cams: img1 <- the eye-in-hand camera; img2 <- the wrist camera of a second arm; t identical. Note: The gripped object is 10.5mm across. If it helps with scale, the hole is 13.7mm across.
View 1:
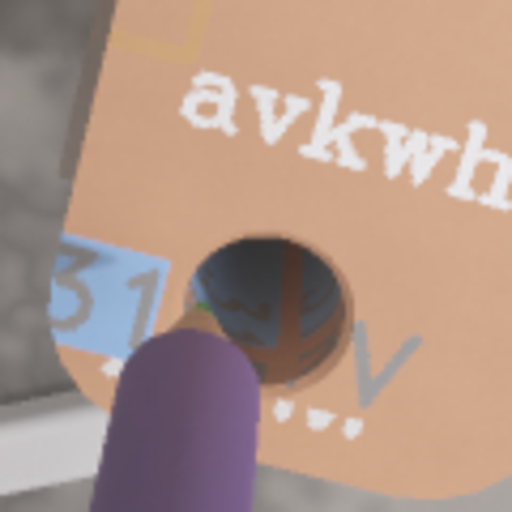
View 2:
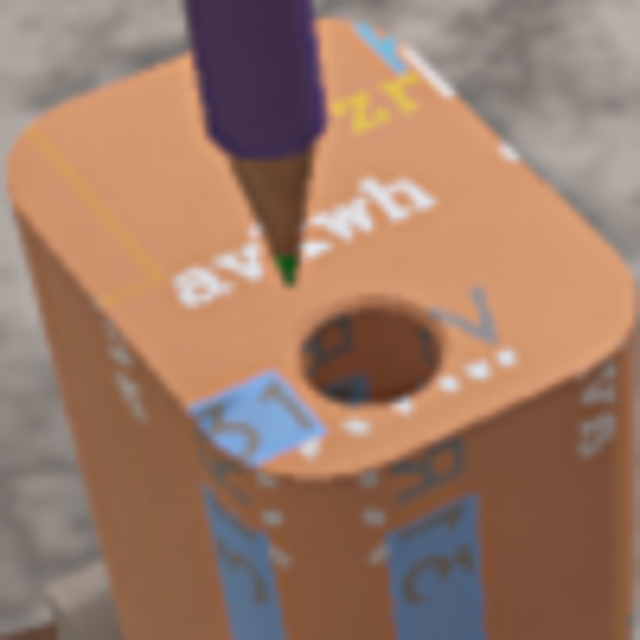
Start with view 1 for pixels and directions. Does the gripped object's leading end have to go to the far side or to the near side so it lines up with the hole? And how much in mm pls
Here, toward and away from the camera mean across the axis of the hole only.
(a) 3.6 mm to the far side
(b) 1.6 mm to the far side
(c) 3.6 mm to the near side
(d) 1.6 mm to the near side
a
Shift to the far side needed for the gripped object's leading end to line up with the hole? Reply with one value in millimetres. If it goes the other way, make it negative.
3.6
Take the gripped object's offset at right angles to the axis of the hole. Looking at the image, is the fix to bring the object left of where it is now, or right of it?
The fix is to bring it right.
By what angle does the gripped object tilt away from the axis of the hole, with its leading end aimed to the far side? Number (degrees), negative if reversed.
1
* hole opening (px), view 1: (264, 315)
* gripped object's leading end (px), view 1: (201, 307)
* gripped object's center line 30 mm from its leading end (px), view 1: (176, 478)
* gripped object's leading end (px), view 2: (291, 284)
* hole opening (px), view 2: (368, 350)
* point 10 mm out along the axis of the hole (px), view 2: (358, 262)
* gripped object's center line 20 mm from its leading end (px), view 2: (261, 86)
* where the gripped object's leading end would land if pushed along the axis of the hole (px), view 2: (301, 356)
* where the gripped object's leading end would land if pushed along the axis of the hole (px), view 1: (207, 268)
